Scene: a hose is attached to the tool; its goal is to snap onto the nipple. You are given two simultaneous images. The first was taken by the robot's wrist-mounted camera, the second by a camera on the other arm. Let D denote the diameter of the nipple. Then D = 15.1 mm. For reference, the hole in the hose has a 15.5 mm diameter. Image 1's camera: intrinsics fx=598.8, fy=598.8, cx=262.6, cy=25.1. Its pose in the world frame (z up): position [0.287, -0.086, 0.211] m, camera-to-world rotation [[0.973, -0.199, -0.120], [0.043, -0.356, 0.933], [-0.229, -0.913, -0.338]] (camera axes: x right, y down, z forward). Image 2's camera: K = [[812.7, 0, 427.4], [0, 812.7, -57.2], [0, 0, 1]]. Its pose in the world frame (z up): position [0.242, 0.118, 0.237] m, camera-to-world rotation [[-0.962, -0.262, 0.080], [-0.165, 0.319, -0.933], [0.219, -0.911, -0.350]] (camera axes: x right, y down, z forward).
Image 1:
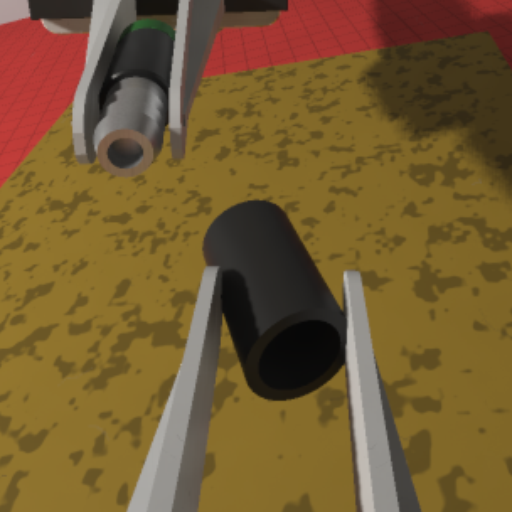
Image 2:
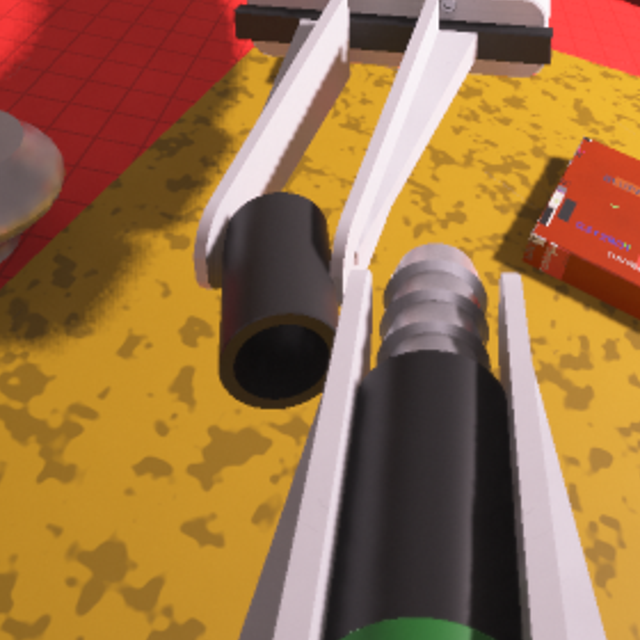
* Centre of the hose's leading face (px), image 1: [247, 238]
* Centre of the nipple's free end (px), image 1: [125, 153]
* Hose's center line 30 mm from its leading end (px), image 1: [297, 348]
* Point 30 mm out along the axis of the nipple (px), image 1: [102, 252]
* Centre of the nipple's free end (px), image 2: [436, 275]
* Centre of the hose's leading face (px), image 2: [282, 362]
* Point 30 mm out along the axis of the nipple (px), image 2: [440, 157]
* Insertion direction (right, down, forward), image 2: [-0.03, 0.34, -0.94]
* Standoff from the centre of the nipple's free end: 0.0032 m
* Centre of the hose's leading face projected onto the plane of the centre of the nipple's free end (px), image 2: [278, 379]
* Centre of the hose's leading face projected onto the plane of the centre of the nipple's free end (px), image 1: [246, 228]
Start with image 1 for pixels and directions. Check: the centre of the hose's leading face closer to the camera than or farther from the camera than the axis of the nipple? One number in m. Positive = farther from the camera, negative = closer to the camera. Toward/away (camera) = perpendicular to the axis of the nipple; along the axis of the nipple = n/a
0.0189
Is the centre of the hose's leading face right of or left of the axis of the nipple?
Right
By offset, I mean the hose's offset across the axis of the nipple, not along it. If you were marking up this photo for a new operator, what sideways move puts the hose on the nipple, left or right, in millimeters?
Left, 26.9 mm
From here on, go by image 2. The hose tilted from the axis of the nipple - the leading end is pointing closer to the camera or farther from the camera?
Closer
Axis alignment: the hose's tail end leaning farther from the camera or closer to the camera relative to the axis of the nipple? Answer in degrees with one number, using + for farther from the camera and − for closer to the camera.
3
